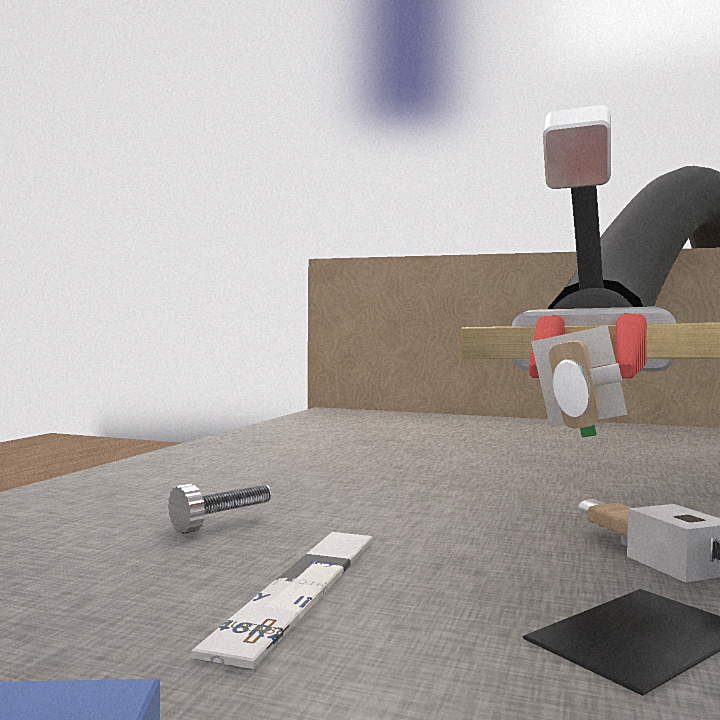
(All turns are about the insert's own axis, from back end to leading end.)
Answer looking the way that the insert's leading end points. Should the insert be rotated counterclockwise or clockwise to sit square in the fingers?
counterclockwise

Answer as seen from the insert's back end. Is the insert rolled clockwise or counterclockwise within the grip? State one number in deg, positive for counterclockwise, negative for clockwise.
-12

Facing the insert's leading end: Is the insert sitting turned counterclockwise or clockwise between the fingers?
counterclockwise
